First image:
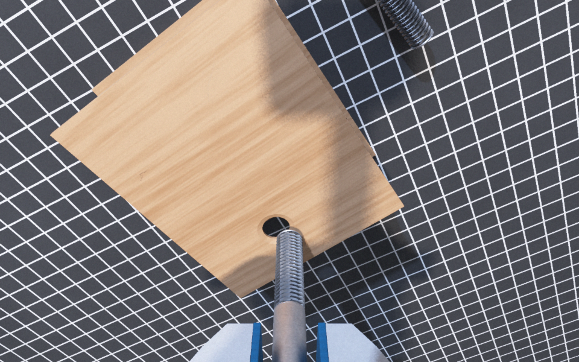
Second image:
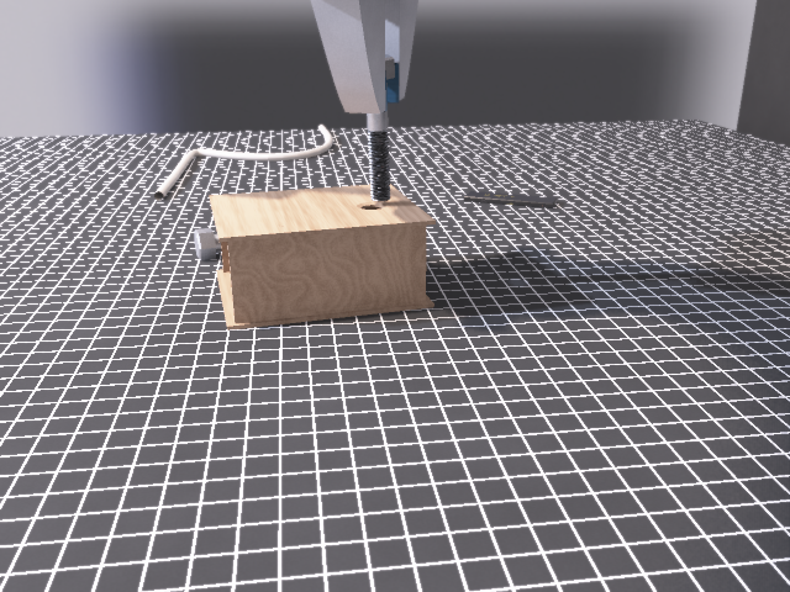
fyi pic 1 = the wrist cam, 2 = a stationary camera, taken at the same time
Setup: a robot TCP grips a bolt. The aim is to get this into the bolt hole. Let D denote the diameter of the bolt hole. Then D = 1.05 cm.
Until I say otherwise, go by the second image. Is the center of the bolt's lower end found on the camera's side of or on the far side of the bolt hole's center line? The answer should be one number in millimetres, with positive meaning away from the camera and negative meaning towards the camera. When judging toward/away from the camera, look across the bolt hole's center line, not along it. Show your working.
The second image: tip at (380, 198), bolt hole at (371, 205)
The first image: tip at (289, 238), bolt hole at (276, 229)
Let g be the gap along the axis, d the offset away from the second image's camera, and s the offset to the right in the second image
s ≈ 4.4 mm
In the second image it looks 3.3 mm out along the axis: 0.97 g + 0.25 d = 3.3
In the first image it looks 4.6 mm across the axis (right is positive): 0.96 d + 0.29 s = 4.6
Solving: g = 2.5 mm, d = 3.5 mm
=> 3.5
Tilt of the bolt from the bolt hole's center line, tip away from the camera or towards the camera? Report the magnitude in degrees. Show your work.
If it were straight, the bolt would be seen about 76° from end-on
It's seen about 71° from end-on
Its back end leans 76 - 71 = 5° towards the camera, so its tip points away from the camera
=> 5° away
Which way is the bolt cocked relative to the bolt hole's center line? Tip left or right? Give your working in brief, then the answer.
Tip at (380, 198)
30 mm back along its center line: (378, 137)
If it were straight, that would be at (380, 136)
The difference has a component of 1.8 px left
At about 2.13 px/mm, that's 1.8 / 2.13 = 0.8 mm
Its back end leans asin(0.8 / 30) = 2° that way, so its tip points right
=> right
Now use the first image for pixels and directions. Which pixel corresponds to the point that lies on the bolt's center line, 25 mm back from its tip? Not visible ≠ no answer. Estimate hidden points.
(289, 289)
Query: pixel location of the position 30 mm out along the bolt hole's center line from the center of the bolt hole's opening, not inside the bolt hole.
(282, 289)
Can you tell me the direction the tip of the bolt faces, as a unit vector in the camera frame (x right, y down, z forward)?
[0.00, -0.54, 0.84]
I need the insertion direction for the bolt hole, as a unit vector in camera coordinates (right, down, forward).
[-0.09, -0.54, 0.84]
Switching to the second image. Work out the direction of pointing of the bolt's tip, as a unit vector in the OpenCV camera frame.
[0.03, 0.90, 0.44]
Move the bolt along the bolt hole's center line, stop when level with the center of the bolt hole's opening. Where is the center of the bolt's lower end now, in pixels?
(380, 203)
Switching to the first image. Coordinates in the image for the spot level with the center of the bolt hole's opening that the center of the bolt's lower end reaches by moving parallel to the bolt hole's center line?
(288, 234)
